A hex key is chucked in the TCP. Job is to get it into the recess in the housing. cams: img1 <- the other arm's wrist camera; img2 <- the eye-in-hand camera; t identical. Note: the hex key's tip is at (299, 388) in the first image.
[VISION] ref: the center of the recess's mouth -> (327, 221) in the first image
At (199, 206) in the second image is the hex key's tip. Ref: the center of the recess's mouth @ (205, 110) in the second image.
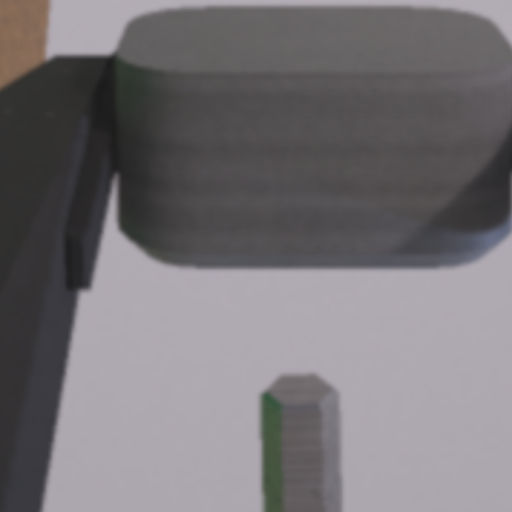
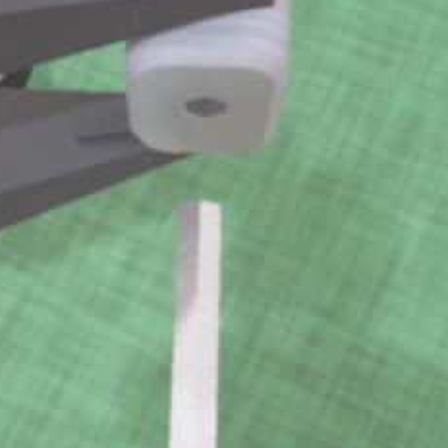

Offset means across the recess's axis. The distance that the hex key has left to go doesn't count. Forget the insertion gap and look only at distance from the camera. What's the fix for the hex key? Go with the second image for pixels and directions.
Move it toward the camera.
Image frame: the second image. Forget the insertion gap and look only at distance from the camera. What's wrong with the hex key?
Too far from the camera.
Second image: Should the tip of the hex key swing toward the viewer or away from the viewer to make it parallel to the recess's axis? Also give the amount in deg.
Toward, 1°
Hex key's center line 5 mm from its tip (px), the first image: (301, 445)
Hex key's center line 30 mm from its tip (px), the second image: (193, 411)
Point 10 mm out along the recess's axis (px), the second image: (203, 172)
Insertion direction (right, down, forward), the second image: [0.06, -0.95, 0.31]
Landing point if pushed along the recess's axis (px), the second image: (203, 117)
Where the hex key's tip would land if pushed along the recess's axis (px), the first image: (299, 222)
